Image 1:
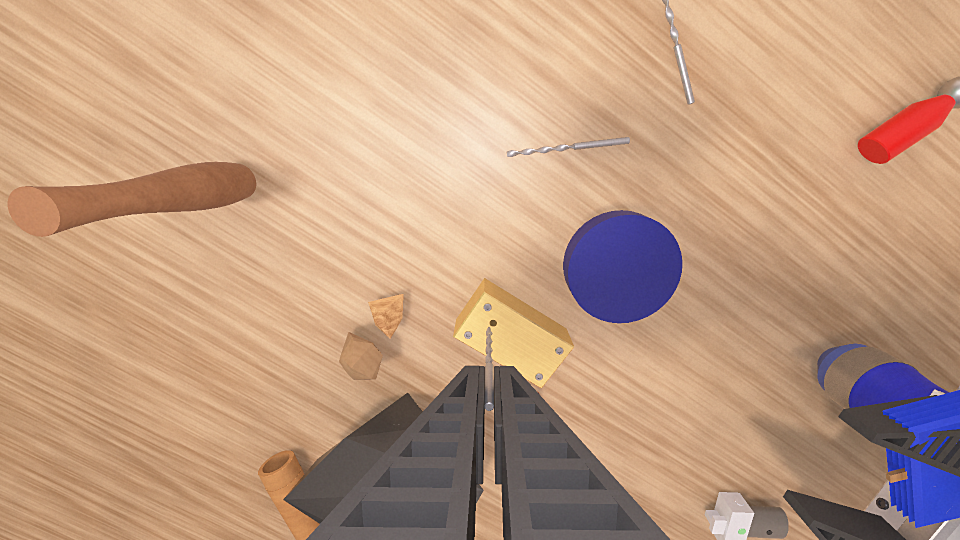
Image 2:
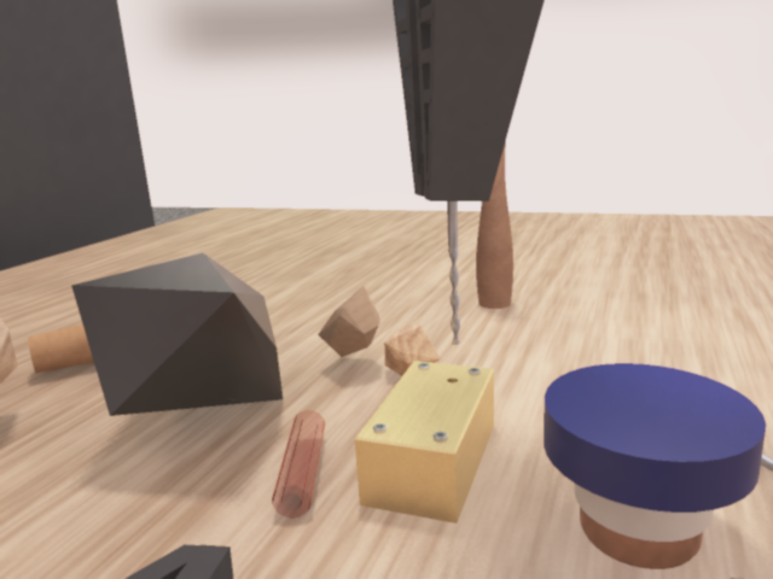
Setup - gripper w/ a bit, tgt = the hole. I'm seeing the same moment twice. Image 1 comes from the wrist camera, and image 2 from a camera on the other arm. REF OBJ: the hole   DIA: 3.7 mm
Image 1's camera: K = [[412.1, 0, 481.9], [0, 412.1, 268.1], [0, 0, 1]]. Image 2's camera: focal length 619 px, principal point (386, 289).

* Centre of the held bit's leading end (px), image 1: (489, 329)
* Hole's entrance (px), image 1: (493, 323)
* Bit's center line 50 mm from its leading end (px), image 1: (489, 392)
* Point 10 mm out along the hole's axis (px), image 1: (493, 332)
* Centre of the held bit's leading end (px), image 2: (455, 343)
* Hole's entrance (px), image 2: (452, 380)
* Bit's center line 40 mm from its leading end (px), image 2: (452, 221)
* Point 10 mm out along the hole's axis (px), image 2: (451, 352)
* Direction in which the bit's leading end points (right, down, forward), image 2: [0.06, 0.96, 0.29]
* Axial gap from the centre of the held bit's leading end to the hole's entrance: 11.8 mm
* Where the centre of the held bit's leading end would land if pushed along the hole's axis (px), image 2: (456, 377)
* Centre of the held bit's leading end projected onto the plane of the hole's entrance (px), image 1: (489, 319)
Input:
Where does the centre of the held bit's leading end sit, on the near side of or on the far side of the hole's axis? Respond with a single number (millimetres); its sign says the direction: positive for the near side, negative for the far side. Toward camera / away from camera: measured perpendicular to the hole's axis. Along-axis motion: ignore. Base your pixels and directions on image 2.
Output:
-2.4
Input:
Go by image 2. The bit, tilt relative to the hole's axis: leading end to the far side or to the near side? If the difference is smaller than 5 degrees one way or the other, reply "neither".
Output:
neither
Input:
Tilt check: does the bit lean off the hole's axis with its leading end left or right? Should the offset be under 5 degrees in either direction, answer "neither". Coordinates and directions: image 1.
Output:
neither
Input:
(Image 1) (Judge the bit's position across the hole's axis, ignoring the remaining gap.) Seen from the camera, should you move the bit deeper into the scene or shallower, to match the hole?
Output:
Deeper
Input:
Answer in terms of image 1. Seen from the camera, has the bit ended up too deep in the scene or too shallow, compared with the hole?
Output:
Too shallow
